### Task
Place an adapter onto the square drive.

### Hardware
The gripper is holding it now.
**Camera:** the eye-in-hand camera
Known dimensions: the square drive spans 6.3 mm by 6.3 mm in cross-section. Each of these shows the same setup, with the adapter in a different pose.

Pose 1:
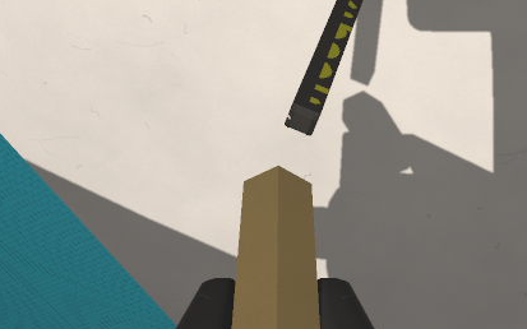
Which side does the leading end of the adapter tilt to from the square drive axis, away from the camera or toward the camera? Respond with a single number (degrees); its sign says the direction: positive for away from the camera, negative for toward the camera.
12
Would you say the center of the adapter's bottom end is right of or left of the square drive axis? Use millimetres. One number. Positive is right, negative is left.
1.1
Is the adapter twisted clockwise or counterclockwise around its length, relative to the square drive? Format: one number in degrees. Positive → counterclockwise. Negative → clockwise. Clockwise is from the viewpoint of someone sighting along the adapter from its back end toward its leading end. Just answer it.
16
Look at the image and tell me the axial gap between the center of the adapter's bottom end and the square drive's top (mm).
24.5 mm

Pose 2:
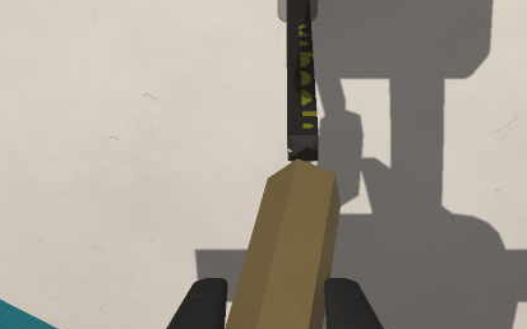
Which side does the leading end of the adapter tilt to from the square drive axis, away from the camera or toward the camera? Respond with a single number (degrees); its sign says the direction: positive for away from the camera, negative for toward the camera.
1
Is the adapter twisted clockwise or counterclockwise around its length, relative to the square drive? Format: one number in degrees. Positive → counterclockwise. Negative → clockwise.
11
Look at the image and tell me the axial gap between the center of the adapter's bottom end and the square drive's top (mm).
16.7 mm

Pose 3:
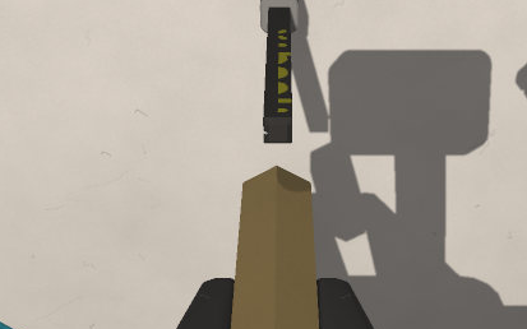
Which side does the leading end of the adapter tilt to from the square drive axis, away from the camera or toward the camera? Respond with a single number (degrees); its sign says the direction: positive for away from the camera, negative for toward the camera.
0
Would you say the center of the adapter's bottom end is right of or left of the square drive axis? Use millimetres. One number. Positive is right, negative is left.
0.0
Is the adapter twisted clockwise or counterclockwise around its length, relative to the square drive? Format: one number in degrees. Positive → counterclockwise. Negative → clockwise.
0
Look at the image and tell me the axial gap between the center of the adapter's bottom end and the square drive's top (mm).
27.2 mm

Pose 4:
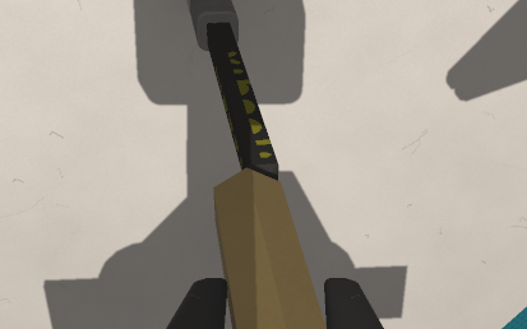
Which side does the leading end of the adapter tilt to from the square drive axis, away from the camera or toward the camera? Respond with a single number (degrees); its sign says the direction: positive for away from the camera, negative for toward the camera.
4
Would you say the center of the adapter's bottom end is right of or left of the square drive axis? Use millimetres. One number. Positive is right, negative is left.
-4.0
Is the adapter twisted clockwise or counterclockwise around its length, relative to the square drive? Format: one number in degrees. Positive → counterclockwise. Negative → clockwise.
2
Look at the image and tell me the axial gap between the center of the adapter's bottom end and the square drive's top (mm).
8.8 mm
